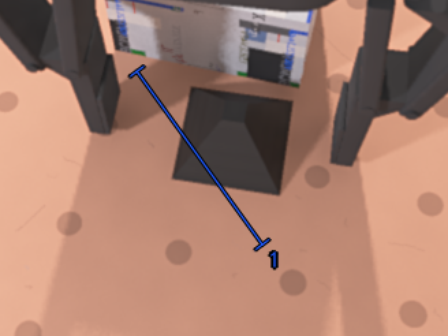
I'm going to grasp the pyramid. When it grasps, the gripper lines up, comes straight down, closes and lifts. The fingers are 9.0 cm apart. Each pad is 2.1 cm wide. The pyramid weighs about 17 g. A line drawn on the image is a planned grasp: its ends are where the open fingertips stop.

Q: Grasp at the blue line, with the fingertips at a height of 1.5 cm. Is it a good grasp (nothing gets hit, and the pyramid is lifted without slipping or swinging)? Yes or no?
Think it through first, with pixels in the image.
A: Open fingertips: (136, 71) and (262, 244)
Way in: clear.
The fingers overlap it by 0.5 cm from their tips.
They meet a corner or a slope.
That's too steep for friction to hold.
Answer: No
